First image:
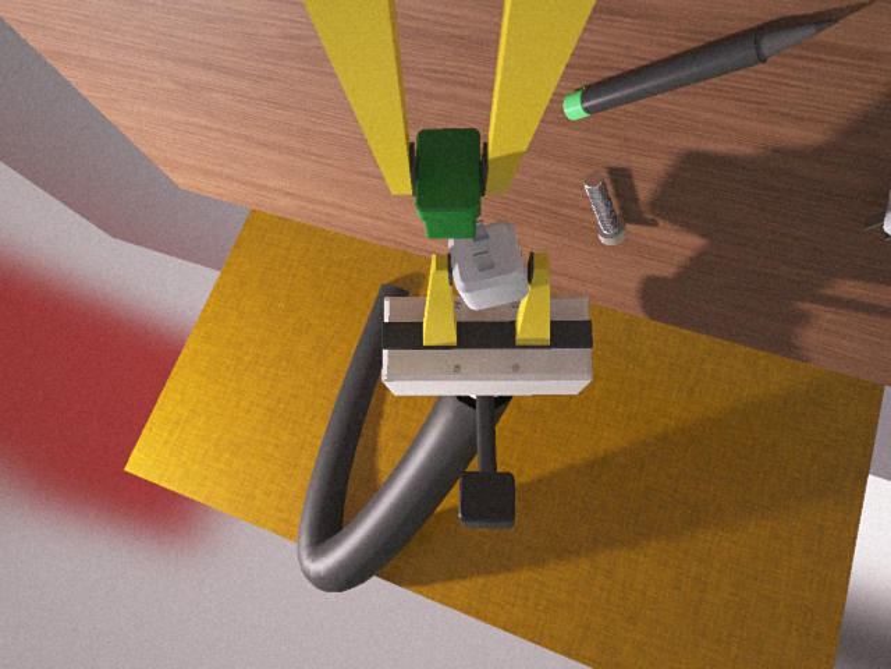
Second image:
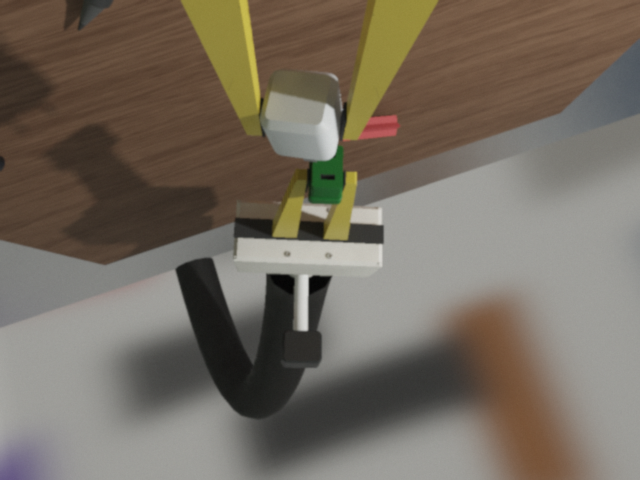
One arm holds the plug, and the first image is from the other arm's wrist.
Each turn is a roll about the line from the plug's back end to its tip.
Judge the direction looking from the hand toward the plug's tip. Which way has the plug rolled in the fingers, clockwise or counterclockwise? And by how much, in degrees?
clockwise, 10°

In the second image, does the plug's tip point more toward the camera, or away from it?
away

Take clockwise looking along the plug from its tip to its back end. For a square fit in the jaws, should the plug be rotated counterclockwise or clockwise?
clockwise

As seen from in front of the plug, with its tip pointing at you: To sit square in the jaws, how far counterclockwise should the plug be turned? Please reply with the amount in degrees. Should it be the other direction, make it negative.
-10

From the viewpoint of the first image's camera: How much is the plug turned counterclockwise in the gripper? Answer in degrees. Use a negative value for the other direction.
10
